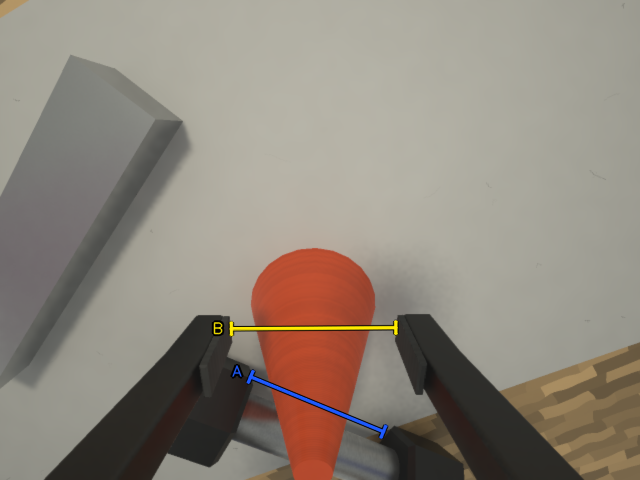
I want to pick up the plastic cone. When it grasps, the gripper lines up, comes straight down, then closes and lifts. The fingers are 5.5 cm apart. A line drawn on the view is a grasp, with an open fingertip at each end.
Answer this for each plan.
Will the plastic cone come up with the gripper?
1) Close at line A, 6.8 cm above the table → Yes.
